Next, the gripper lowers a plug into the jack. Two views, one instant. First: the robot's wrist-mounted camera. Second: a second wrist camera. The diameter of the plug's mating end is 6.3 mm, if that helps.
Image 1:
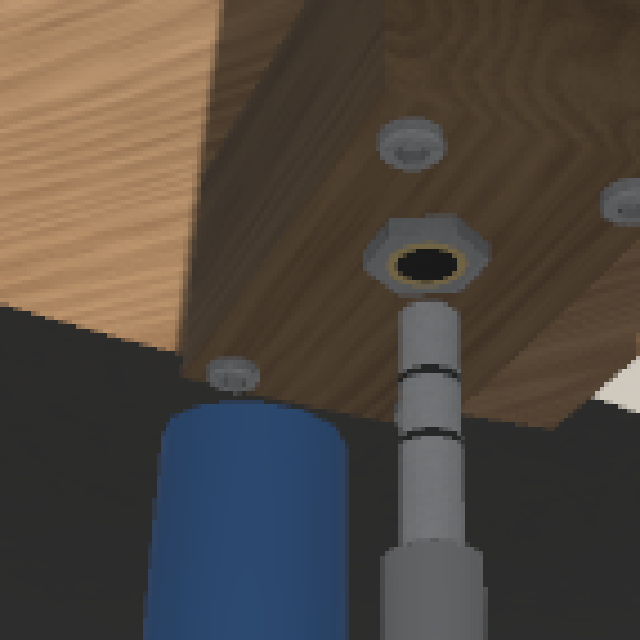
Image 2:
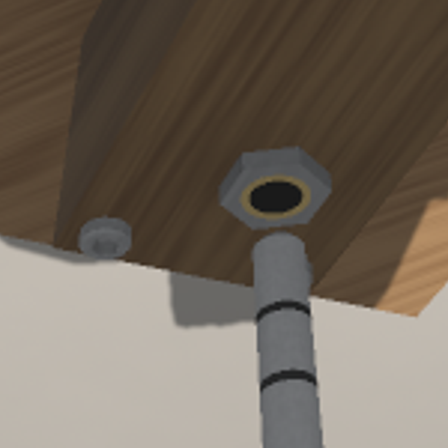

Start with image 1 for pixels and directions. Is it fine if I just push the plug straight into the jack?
Yes. It's lined up and straight, so push it straight in.
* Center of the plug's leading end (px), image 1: (428, 309)
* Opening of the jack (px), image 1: (426, 265)
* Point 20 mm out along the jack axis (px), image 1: (433, 418)
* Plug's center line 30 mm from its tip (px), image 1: (432, 558)
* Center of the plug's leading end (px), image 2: (278, 242)
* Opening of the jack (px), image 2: (275, 197)
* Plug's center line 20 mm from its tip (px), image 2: (290, 420)
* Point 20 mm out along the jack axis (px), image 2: (283, 361)
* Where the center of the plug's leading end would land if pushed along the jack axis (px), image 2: (275, 197)
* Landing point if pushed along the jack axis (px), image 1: (426, 265)
